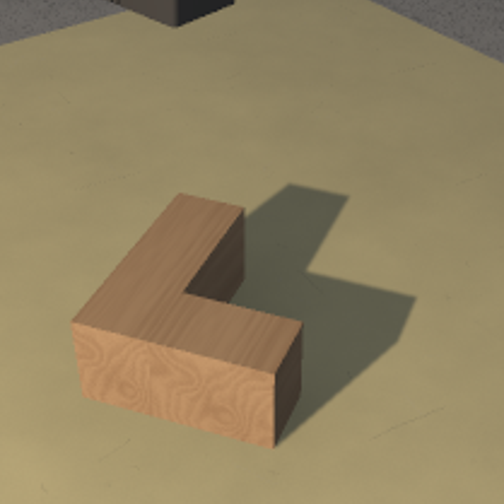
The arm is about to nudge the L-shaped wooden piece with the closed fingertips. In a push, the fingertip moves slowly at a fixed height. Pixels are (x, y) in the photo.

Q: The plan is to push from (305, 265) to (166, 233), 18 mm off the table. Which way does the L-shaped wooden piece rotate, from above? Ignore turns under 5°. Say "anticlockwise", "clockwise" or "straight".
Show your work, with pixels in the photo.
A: In the photo, it goes mostly left.
The center of mass is at (186, 321).
The push's line passes above the center of mass.
Pushing left, above the center of mass, turns it counterclockwise.
Answer: anticlockwise
